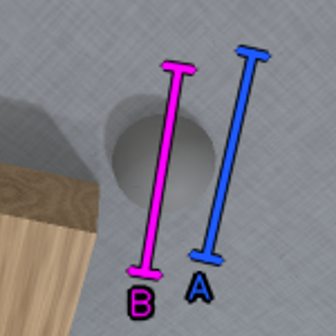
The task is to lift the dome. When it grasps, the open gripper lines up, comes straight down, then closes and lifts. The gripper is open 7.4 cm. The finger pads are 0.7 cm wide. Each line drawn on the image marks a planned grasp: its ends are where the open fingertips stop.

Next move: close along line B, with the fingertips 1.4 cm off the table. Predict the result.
It slips out of the fingers as they lift.
